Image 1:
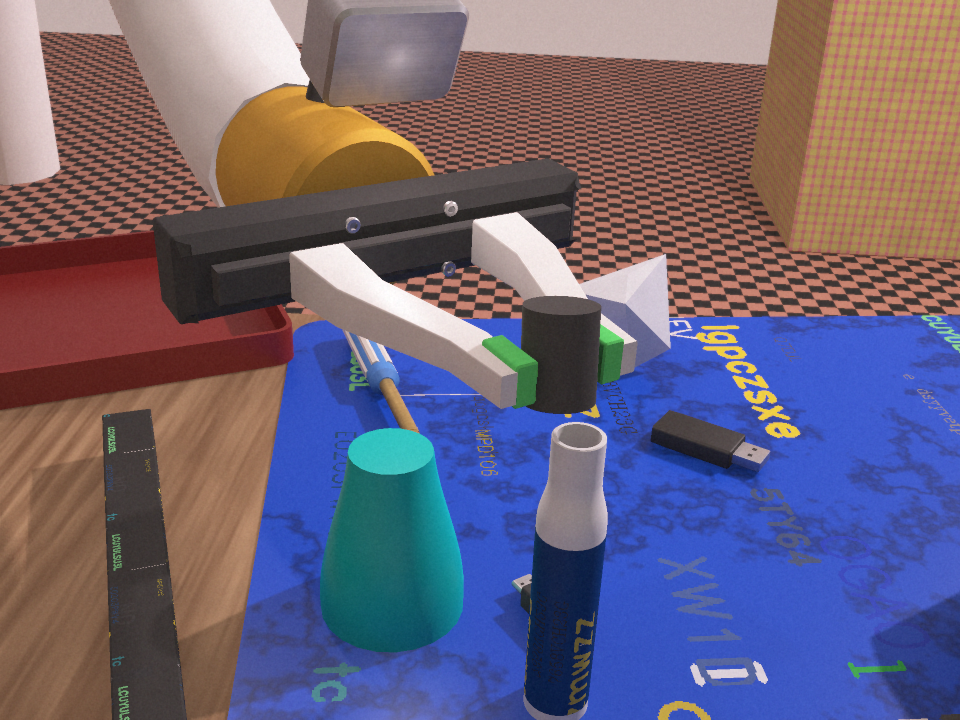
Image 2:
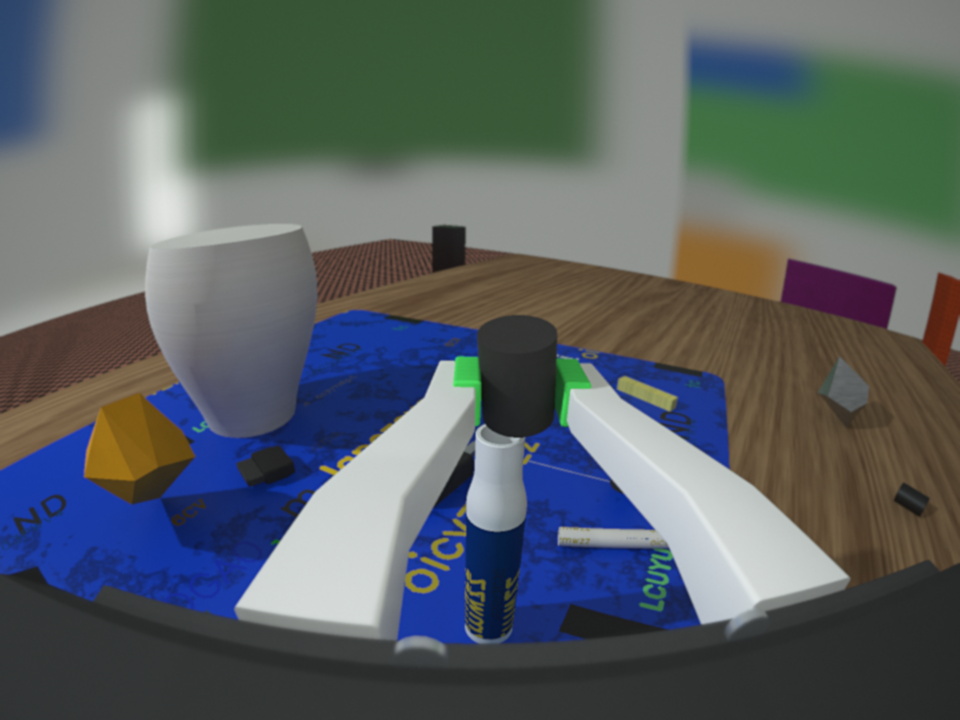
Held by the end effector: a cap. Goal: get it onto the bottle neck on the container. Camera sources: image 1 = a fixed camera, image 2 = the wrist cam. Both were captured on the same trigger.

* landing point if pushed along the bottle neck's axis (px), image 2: (516, 442)
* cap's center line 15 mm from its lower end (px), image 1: (560, 344)
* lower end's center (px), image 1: (557, 401)
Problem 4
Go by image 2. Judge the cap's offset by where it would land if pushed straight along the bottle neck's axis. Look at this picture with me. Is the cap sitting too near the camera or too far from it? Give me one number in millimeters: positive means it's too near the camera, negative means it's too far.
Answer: +4 mm
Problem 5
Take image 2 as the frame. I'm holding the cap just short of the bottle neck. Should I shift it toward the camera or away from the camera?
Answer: I should shift it away from the camera.
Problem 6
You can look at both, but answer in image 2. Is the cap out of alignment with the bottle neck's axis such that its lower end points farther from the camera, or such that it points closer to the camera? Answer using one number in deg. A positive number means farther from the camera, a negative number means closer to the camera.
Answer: 10
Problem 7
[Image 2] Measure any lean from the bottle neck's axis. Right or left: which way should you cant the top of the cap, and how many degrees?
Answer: Right, 4 degrees
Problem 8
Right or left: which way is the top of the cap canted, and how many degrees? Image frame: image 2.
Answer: Left, 4 degrees
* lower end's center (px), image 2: (518, 415)
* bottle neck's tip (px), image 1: (579, 435)
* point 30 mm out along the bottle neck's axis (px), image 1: (588, 331)
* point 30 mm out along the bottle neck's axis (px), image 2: (505, 335)
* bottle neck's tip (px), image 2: (500, 433)
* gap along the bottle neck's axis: 9 mm
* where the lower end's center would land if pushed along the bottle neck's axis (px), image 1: (555, 431)
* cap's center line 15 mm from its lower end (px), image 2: (517, 368)
